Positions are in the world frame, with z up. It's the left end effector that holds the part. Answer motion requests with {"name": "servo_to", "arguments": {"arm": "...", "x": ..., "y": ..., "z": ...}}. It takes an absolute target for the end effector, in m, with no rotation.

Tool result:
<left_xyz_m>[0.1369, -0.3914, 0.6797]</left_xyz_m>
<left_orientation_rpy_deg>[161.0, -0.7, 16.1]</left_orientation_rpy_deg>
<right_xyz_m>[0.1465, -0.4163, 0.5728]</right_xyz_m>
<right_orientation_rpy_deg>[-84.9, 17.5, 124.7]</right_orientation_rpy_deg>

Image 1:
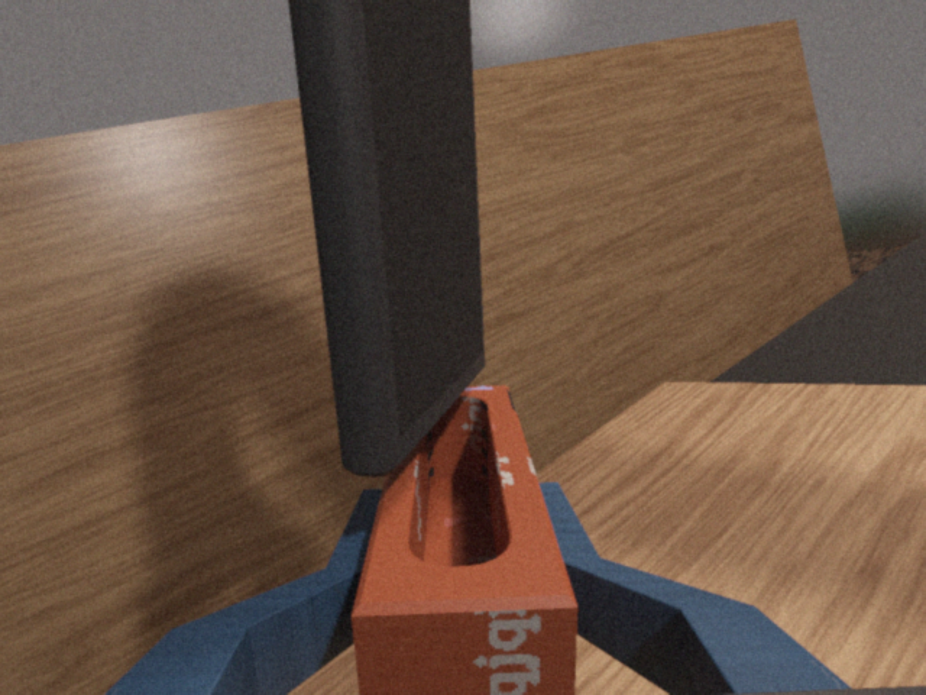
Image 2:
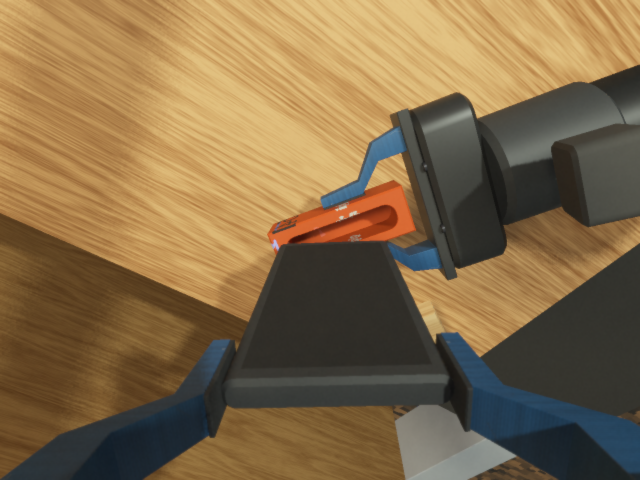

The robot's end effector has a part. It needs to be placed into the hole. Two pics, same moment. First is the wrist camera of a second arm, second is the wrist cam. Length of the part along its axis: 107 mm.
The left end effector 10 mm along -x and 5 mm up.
{"name": "servo_to", "arguments": {"arm": "left", "x": 0.1269, "y": -0.3914, "z": 0.6847}}

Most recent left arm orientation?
[161.0, -0.7, 16.1]
